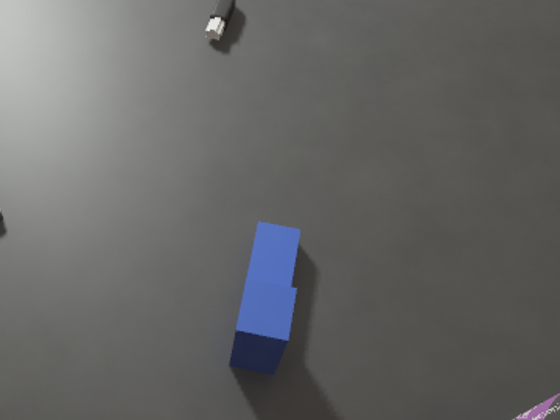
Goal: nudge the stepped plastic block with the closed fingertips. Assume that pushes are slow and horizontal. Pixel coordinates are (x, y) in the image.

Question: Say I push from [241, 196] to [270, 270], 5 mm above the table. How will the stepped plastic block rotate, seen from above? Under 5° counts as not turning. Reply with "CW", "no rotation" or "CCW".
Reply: CW

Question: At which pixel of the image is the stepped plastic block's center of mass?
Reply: [264, 308]

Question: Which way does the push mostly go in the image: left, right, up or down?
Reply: down
